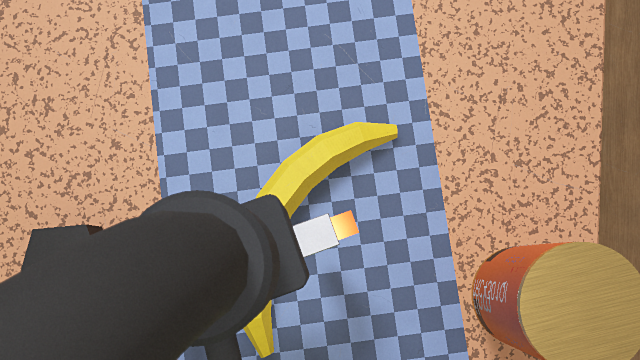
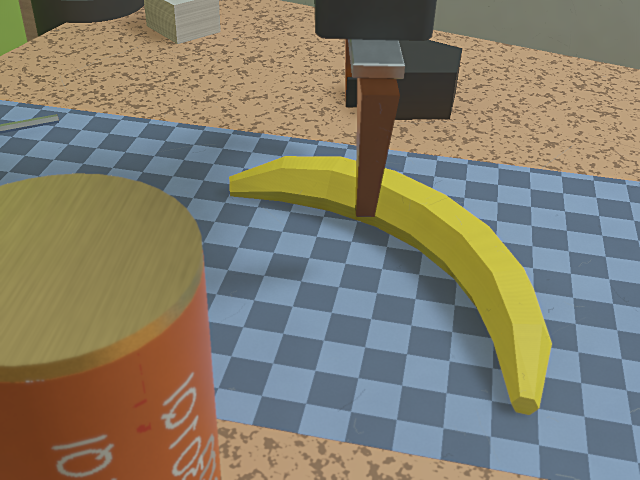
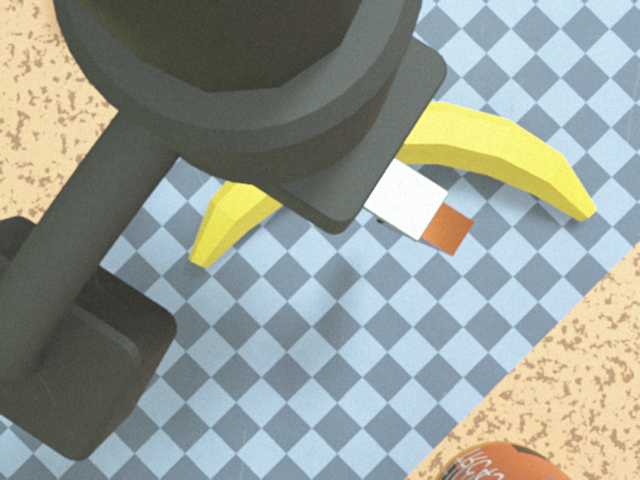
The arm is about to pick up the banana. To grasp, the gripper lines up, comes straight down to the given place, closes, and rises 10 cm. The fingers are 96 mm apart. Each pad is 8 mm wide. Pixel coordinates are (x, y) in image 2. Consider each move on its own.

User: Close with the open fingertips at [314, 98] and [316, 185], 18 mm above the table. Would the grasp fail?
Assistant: Yes.

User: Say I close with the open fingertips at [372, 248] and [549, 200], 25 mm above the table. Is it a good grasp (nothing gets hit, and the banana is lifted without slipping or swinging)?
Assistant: No
